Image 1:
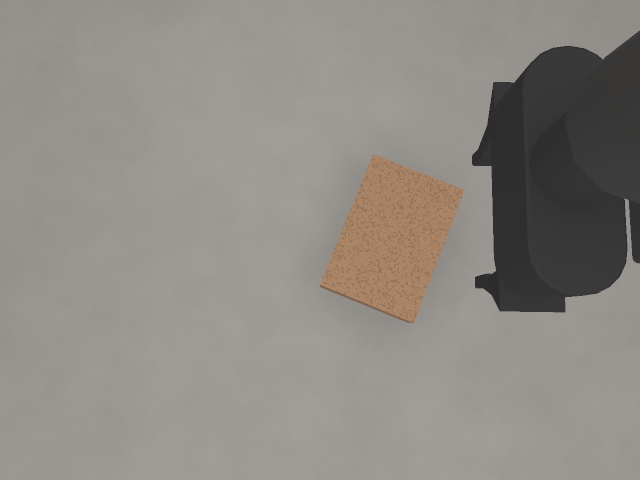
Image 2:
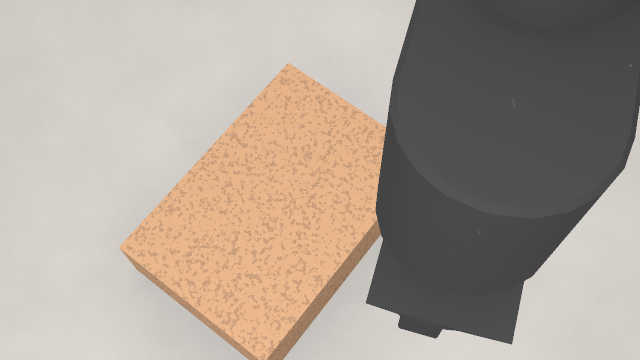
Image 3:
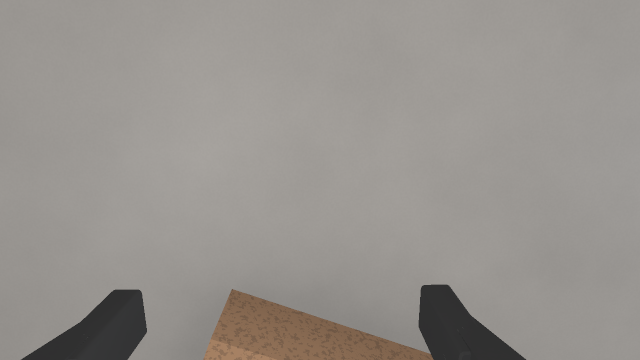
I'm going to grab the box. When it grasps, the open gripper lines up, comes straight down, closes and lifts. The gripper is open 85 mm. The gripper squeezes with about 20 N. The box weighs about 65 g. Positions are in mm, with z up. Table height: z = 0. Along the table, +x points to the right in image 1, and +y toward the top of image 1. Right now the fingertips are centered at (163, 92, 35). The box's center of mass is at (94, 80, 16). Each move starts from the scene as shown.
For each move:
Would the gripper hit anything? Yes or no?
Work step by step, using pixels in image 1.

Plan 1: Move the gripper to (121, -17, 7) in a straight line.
Path of the gripper's tip: (483, 220) to (426, 363)
Height above the table: 35 mm to 7 mm
After 21 mm, a finger hits the box at (463, 190).
Answer: Yes

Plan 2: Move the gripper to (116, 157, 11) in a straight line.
Path of the gripper's tip: (483, 220) to (414, 146)
Height above the table: 35 mm to 11 mm
After 37 mm, a finger hits the box at (444, 240).
Answer: Yes
